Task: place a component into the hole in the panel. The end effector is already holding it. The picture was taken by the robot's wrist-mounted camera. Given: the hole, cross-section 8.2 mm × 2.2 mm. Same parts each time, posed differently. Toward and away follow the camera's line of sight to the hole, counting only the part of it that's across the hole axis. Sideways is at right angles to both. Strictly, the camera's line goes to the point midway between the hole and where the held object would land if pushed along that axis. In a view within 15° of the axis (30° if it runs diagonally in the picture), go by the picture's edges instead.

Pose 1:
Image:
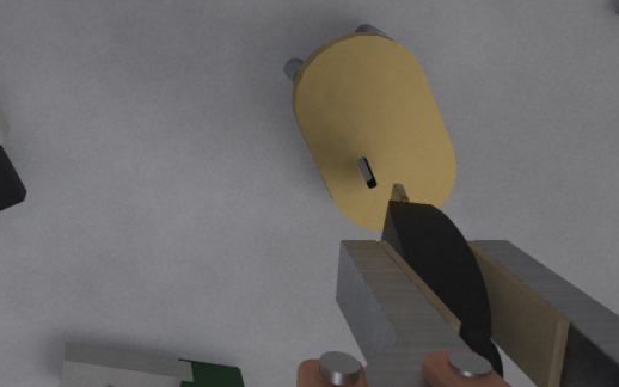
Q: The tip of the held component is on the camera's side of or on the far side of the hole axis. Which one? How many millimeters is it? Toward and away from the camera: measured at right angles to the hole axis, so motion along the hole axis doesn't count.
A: far side, 3.8 mm
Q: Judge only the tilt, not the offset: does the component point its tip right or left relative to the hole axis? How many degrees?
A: right, 10°
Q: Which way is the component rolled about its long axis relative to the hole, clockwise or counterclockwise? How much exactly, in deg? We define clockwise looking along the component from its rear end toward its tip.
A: clockwise, 29°
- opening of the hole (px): x=367, y=172

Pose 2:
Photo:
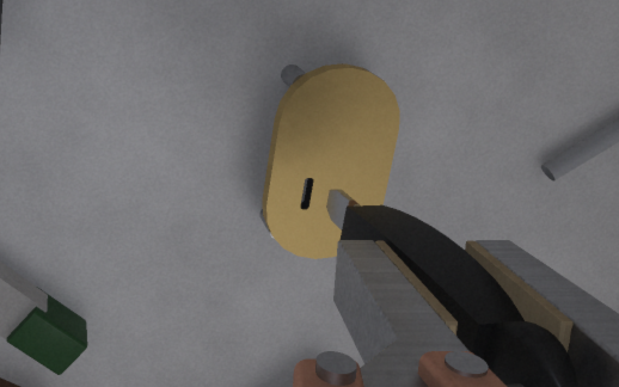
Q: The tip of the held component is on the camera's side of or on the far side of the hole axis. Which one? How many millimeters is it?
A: camera's side, 3.1 mm
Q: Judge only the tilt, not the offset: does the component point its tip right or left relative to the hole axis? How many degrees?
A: left, 5°
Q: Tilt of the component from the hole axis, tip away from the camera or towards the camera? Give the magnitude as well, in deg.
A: towards, 6°
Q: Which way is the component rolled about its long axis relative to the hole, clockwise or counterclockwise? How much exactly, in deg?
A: 0°
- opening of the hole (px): x=306, y=193

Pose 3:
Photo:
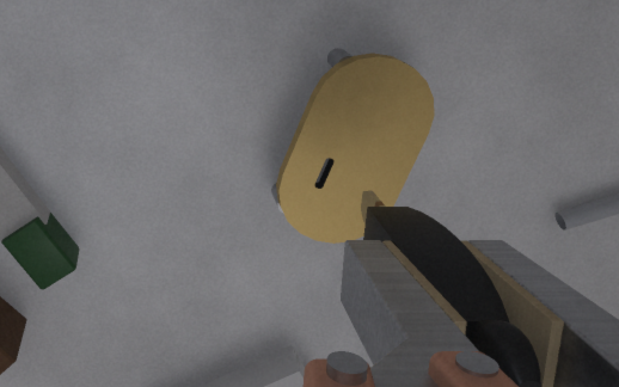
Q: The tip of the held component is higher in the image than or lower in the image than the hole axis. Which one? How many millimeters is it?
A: higher, 0.1 mm
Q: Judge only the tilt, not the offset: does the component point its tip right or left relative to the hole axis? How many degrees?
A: left, 2°
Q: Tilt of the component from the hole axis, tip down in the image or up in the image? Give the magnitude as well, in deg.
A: up, 1°
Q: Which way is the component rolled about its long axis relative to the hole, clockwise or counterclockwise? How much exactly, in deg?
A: counterclockwise, 18°
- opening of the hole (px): x=324, y=173

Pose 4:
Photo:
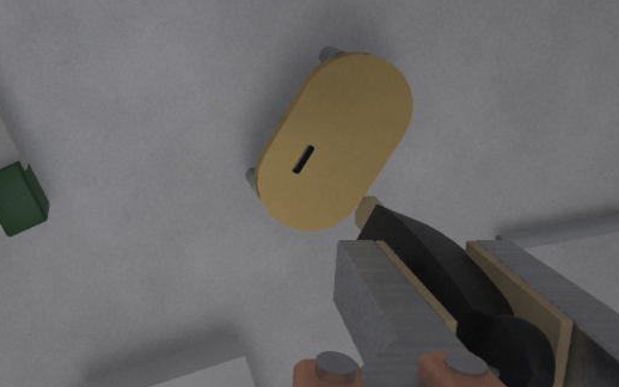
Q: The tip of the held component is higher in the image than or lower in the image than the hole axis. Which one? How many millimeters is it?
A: lower, 2.9 mm
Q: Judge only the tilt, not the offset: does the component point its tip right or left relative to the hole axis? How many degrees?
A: right, 1°
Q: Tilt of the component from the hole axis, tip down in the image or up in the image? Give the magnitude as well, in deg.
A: up, 2°
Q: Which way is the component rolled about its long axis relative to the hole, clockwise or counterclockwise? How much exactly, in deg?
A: counterclockwise, 6°
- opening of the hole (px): x=303, y=159
